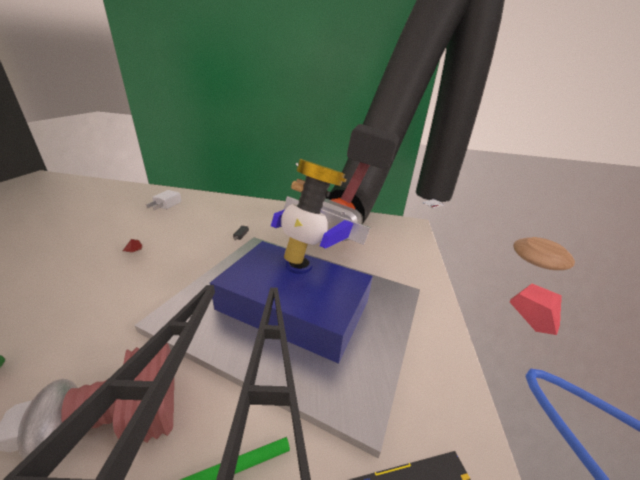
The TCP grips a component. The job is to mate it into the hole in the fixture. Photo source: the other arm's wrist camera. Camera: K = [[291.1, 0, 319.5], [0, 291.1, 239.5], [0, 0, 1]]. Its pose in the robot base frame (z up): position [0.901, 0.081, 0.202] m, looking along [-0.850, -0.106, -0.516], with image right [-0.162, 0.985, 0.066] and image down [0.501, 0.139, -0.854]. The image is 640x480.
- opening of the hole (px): [299, 262]
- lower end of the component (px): [292, 259]
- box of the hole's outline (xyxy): [289, 257, 308, 268]
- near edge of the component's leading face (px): [293, 263]
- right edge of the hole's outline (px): [308, 262]
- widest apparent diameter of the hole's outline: 19 px
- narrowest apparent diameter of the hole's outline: 11 px
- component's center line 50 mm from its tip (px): [309, 207]
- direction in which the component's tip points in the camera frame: [-0.31, 0.91, 0.26]
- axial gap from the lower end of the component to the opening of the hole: 5 mm
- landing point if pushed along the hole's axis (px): [292, 263]
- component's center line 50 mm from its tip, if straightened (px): [294, 209]
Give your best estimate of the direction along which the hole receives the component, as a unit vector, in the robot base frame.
[0.00, 0.00, -1.00]
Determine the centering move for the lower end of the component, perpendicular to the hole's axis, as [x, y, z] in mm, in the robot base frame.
[-3.3, 5.4, 0.0]
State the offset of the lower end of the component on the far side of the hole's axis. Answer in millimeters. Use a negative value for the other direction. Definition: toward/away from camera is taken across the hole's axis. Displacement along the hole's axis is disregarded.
-2
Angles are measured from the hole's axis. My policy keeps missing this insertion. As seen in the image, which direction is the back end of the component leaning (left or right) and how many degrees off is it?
Right, 15 degrees
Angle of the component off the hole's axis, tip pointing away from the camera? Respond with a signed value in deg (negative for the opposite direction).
-14
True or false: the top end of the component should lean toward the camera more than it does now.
True
